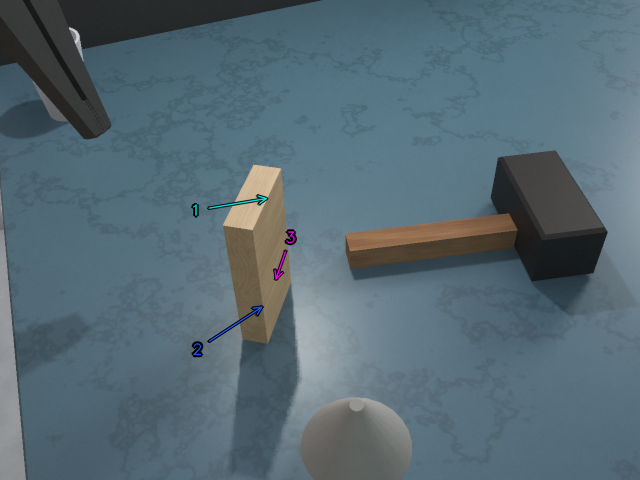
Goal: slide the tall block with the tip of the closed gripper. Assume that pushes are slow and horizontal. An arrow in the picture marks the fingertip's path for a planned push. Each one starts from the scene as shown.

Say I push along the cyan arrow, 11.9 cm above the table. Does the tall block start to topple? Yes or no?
Yes

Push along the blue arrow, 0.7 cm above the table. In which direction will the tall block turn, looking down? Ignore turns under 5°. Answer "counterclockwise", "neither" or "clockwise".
counterclockwise
